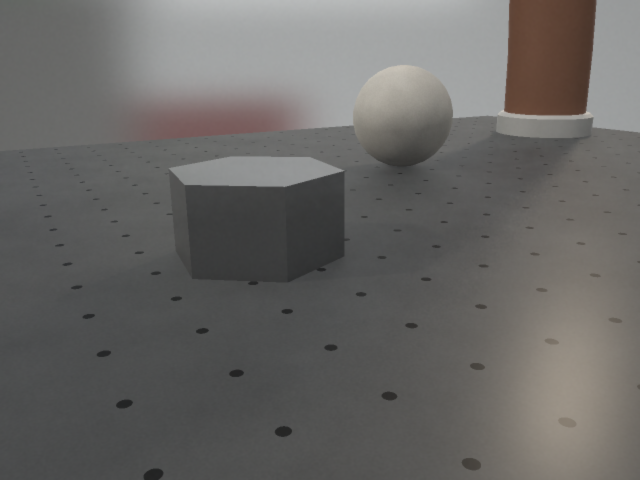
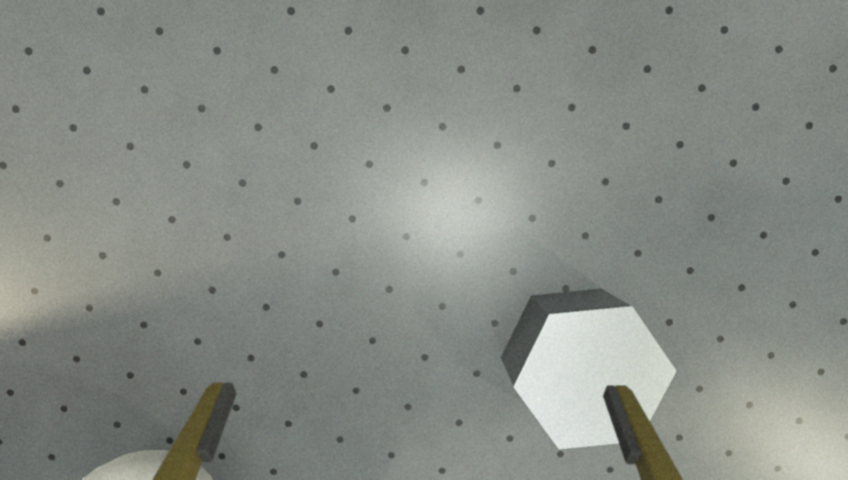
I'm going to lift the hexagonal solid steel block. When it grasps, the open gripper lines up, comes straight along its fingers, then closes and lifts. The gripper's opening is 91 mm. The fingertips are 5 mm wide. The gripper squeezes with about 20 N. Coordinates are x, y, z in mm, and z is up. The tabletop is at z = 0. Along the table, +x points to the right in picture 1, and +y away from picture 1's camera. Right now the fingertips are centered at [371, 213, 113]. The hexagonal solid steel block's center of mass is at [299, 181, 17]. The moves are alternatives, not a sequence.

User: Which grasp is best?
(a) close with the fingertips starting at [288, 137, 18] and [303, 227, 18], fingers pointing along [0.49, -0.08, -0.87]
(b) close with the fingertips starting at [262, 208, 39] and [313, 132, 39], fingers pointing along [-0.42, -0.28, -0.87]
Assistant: (a)

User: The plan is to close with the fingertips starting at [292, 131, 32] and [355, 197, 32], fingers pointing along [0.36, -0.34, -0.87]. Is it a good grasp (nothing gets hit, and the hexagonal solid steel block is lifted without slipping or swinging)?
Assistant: No.

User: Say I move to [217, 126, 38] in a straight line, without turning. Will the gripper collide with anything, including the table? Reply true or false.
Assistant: false
